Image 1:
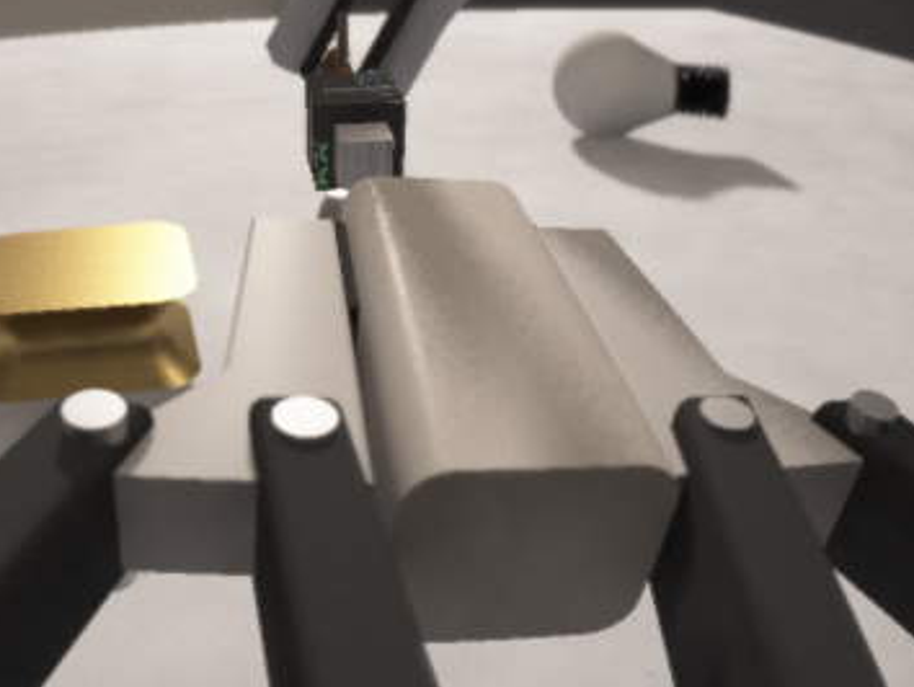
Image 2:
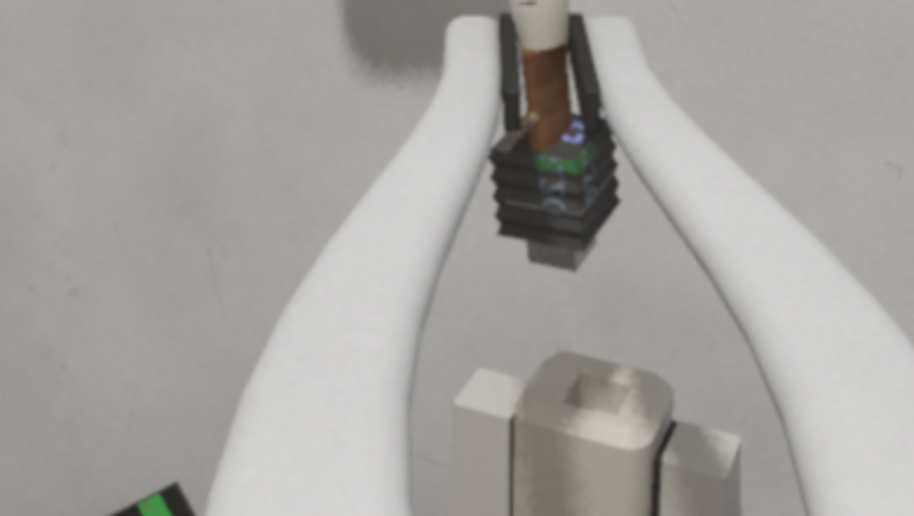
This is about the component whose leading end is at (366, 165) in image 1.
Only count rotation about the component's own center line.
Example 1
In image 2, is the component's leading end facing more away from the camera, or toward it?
Away
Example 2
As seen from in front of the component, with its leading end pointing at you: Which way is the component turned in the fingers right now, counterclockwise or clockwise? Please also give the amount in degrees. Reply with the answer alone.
27.8 degrees counterclockwise
